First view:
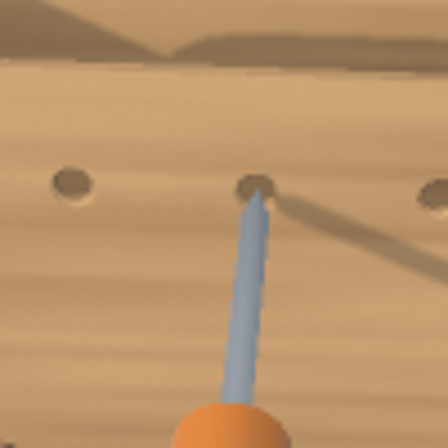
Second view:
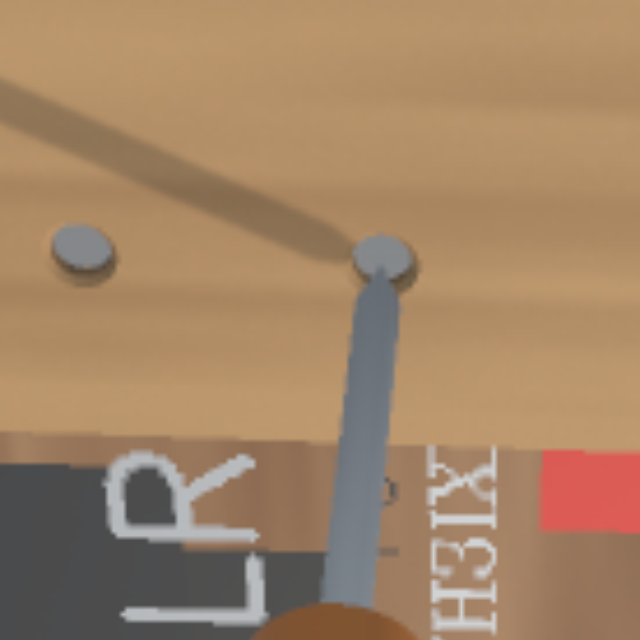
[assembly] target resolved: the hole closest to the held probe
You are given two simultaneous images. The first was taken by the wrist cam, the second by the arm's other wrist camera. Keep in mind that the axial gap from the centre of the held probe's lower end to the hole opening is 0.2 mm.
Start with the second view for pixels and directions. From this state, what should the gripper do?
It's lined up and straight, so slide it straight in.
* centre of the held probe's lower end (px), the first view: [257, 192]
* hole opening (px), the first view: [257, 193]
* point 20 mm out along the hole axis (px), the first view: [247, 306]
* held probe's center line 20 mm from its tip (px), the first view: [246, 305]
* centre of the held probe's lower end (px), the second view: [381, 269]
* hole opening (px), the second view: [381, 265]
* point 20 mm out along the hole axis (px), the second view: [361, 445]
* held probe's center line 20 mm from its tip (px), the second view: [362, 450]
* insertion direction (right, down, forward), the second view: [0.00, -0.71, 0.71]
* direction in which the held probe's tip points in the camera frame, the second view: [0.00, -0.71, 0.71]
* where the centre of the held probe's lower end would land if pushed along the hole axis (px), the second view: [381, 268]
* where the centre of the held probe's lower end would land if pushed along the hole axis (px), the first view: [257, 191]
